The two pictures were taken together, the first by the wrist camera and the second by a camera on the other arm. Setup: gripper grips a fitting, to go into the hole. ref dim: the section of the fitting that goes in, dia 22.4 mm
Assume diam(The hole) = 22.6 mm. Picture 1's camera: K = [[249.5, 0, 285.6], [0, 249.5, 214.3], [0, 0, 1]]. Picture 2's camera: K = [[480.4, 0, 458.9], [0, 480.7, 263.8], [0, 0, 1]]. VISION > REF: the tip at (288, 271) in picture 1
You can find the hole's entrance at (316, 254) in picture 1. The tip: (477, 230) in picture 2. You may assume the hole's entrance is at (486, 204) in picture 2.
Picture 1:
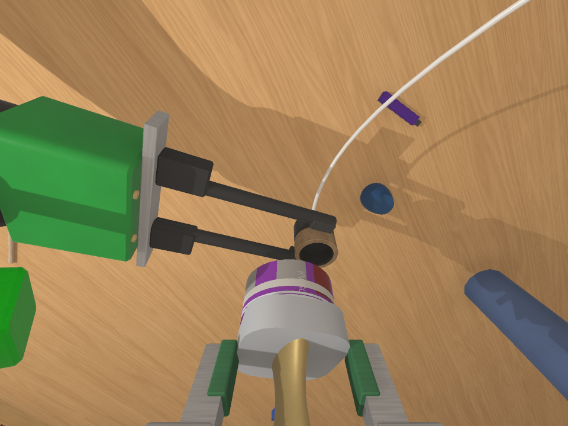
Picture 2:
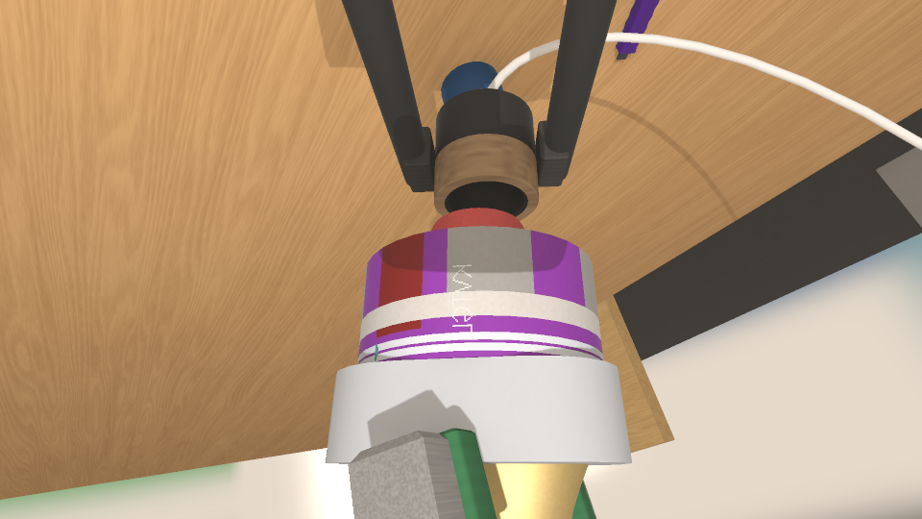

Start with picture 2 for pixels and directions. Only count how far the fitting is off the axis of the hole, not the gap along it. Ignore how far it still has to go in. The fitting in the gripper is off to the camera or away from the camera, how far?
To the camera, 20.8 mm.
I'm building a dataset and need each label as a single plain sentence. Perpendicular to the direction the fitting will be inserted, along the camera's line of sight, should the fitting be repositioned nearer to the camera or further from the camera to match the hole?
It should be repositioned further from the camera.
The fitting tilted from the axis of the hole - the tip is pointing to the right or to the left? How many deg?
0°
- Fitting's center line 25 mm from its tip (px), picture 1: (288, 306)
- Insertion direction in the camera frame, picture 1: [0.00, -0.62, 0.78]
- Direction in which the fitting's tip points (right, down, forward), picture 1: [0.00, -0.62, 0.78]
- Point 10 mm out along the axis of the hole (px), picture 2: (486, 234)
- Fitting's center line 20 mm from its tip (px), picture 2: (478, 309)
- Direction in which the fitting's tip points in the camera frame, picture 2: [0.00, -0.92, 0.40]
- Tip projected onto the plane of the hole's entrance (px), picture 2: (476, 162)
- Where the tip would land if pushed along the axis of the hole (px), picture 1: (288, 249)
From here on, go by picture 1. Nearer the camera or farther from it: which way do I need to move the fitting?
Farther from it.
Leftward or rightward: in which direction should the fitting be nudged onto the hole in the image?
Rightward
